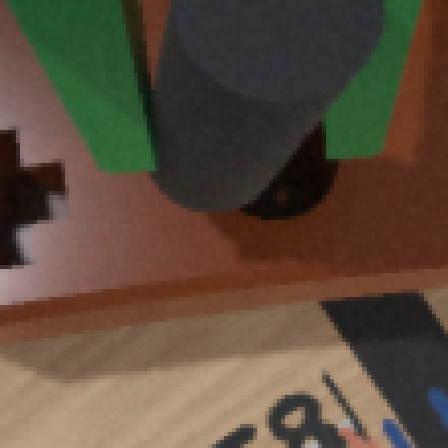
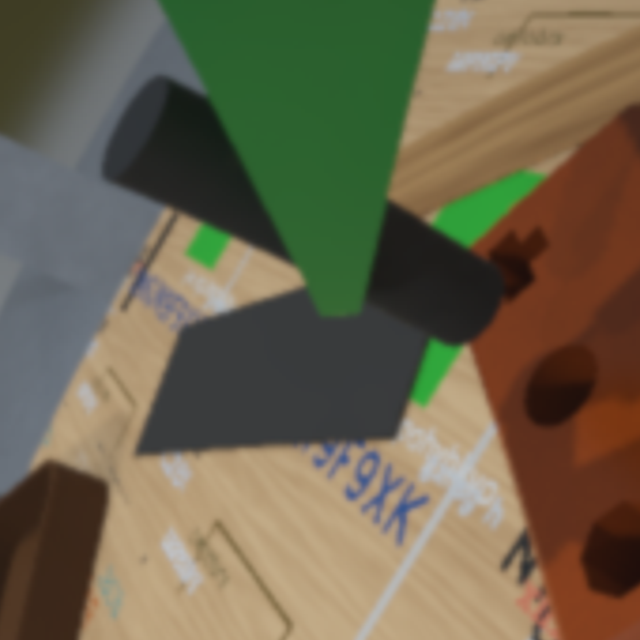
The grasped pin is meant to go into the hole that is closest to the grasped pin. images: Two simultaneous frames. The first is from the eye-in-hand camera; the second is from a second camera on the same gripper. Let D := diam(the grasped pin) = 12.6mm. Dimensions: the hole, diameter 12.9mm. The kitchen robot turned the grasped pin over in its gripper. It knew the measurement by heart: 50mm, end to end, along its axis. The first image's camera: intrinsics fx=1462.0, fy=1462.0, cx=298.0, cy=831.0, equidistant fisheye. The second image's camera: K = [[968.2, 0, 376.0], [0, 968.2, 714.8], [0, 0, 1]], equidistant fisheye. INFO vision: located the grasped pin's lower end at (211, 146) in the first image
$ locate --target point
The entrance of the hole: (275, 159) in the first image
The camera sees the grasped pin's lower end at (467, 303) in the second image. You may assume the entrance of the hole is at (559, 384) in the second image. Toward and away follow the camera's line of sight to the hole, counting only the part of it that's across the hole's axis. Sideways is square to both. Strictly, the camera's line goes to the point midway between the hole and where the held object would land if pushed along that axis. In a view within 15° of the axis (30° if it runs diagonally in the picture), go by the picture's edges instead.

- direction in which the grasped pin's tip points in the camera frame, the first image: [-0.14, -0.28, 0.95]
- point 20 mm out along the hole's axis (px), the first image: (278, 125)
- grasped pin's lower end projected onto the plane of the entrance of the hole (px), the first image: (216, 171)
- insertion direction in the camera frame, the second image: [0.75, 0.23, 0.62]

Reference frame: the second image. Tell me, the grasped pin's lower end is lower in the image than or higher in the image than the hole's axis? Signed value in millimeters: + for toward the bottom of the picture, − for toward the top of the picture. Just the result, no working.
-2
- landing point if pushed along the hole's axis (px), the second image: (546, 358)

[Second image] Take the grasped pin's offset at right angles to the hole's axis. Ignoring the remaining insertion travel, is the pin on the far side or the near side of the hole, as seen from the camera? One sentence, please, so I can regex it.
It is on the far side.
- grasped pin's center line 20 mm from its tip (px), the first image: (232, 102)
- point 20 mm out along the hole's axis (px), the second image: (455, 313)

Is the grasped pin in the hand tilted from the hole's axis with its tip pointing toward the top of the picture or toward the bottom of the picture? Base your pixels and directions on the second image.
up

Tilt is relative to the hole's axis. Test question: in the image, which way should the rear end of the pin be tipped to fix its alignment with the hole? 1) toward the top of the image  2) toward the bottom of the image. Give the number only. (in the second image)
1
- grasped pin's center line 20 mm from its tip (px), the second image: (351, 237)

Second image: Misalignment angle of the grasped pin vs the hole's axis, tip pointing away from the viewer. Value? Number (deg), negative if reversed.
6.1

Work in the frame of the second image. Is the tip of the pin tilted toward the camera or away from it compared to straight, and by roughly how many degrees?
Away from the camera, 6.1°
